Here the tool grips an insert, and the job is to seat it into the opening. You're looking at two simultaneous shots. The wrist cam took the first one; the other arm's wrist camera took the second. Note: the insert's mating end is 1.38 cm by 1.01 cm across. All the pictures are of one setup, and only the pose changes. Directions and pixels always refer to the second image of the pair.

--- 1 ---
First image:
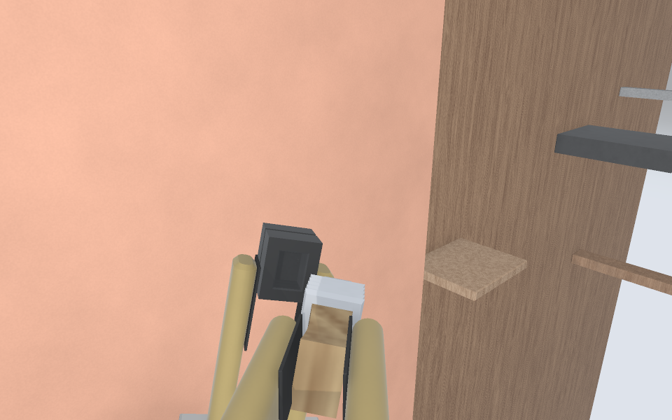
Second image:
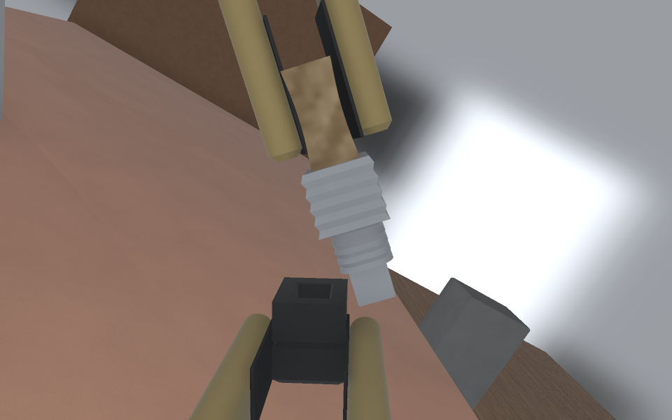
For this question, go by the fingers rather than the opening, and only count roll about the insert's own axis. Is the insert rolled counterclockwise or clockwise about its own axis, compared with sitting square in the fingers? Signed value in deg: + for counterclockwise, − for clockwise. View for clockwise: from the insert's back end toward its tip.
-9.5
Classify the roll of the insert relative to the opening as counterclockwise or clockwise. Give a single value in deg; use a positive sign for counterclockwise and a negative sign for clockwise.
0.8
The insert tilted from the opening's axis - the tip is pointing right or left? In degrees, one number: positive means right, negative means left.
17.8
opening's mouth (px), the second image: [312, 289]

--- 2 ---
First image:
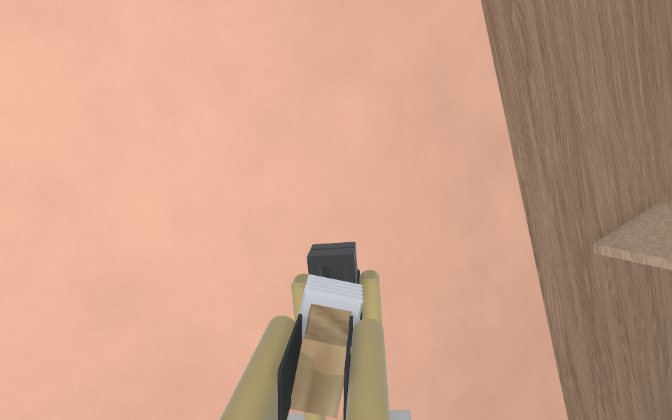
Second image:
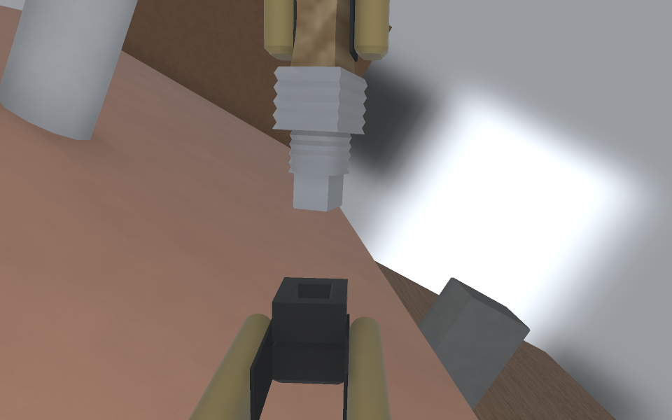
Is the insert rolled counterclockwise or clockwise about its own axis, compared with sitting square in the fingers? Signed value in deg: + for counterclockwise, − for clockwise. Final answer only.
-10.6
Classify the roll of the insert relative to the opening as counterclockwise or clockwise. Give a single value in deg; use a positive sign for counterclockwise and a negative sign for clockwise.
-15.6
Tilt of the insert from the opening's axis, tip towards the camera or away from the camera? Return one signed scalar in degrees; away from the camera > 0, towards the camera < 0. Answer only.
-0.3
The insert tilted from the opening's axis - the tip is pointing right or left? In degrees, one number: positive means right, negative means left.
-2.0
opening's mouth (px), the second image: [312, 289]

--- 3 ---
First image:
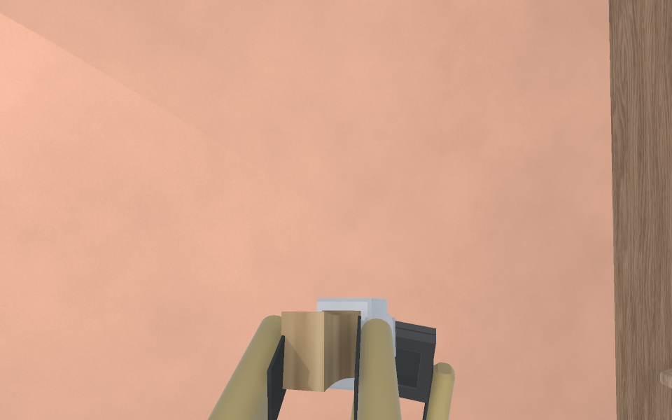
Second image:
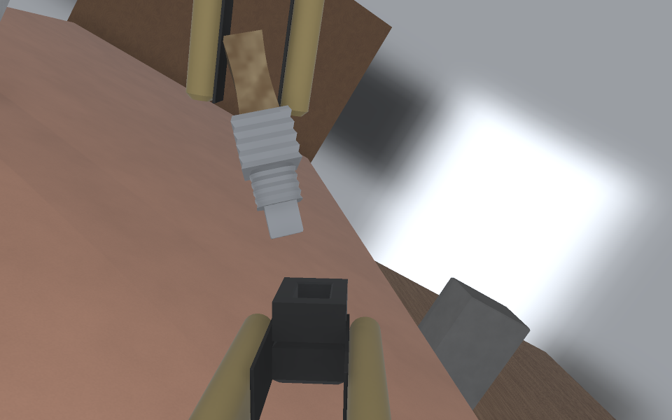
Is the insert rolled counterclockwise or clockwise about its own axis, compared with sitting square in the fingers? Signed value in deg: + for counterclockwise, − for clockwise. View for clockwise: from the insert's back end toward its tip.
2.0
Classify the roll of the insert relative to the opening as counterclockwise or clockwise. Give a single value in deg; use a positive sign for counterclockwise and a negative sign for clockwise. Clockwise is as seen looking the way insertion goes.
11.9
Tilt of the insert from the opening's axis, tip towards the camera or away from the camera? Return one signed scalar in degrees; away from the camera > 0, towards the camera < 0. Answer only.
-12.0
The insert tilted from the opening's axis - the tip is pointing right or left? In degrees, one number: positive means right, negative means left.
13.2
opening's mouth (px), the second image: [312, 289]

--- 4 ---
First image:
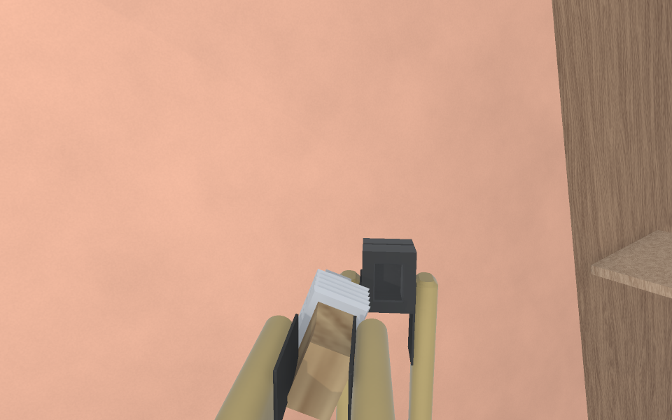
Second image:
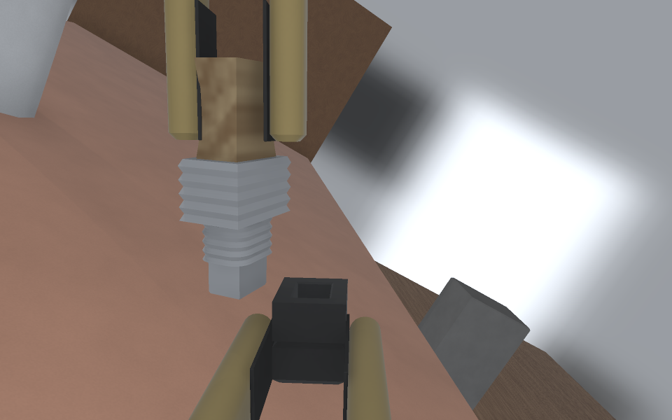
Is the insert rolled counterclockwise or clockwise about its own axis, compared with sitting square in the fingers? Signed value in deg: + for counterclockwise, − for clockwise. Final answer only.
-21.2
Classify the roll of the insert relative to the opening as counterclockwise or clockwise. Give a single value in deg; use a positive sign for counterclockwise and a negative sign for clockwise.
-21.2
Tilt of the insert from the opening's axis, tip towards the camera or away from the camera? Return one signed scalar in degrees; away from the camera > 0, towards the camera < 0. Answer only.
3.4
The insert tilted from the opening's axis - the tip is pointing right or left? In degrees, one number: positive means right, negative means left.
-0.8
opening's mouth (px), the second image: [312, 289]

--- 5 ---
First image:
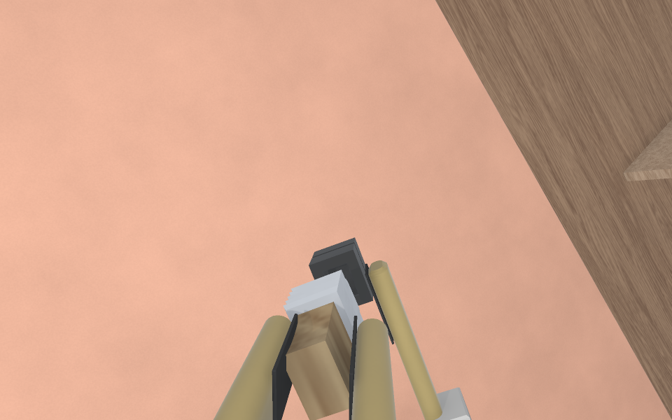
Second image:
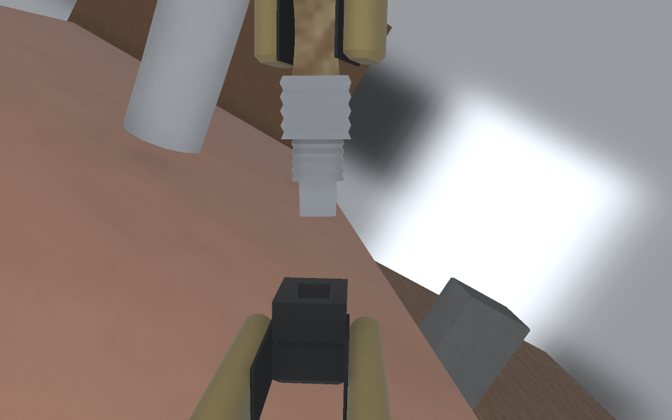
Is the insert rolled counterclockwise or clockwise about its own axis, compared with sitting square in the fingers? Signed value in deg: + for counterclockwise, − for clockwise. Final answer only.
23.3
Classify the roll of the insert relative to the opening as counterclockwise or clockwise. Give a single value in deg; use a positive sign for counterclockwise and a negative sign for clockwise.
1.7
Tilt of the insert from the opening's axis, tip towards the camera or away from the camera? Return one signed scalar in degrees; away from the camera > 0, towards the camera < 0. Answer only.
1.2
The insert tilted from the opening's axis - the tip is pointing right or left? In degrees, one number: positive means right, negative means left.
1.2
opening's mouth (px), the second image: [312, 289]

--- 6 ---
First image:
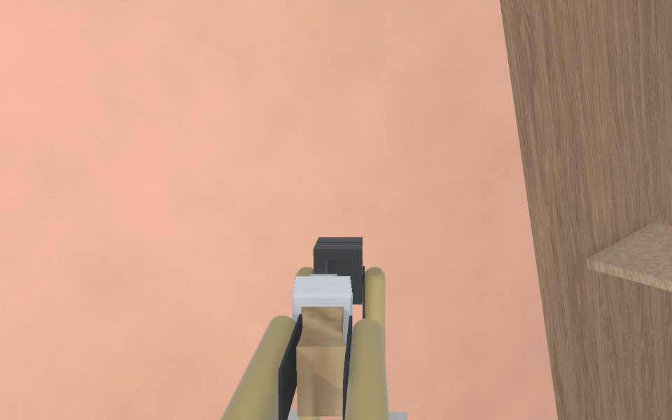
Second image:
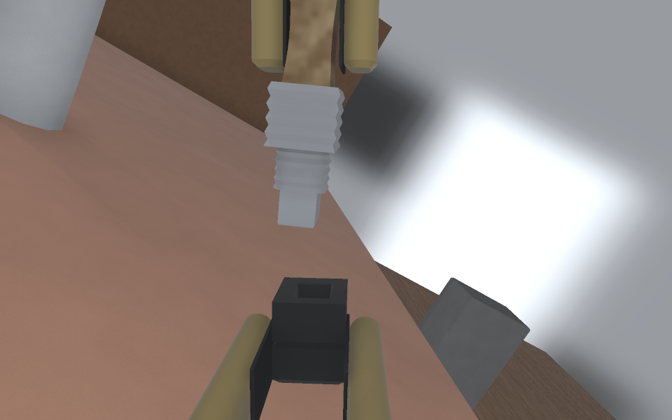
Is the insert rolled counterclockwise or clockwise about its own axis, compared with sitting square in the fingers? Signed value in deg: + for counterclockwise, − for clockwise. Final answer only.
0.2
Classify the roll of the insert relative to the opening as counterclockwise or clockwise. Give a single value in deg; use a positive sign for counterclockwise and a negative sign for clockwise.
-1.1
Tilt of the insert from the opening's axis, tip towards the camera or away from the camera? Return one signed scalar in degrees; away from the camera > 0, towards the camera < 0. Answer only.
3.0
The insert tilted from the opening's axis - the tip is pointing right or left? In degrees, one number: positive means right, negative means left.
-4.4
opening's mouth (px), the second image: [312, 289]
